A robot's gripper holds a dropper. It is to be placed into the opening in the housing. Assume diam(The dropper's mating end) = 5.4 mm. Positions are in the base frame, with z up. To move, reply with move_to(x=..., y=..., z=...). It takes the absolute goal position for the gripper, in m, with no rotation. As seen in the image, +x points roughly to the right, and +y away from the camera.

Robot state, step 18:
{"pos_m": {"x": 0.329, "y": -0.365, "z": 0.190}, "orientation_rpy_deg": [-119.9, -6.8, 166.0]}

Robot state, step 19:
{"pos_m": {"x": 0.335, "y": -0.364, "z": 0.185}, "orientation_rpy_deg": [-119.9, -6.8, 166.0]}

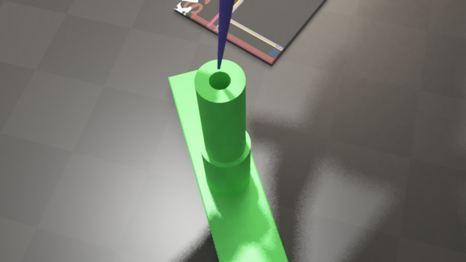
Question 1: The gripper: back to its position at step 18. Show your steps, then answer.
Now at {"x": 0.335, "y": -0.364, "z": 0.185}
Move by {"x": -0.006, "y": -0.001, "z": 0.005}
x: 0.335 - 0.006 = 0.329
y: -0.364 - 0.001 = -0.365
z: 0.185 + 0.005 = 0.190
Answer: move_to(x=0.329, y=-0.365, z=0.190)

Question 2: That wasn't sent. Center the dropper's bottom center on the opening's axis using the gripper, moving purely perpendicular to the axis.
move_to(x=0.335, y=-0.364, z=0.185)
